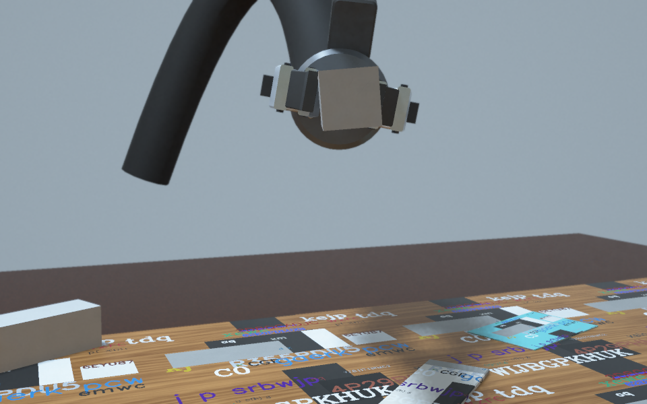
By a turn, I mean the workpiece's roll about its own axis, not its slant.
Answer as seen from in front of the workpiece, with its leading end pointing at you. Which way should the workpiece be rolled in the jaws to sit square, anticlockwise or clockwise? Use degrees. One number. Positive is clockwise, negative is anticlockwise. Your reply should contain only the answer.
15
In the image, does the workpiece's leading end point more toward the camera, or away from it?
toward
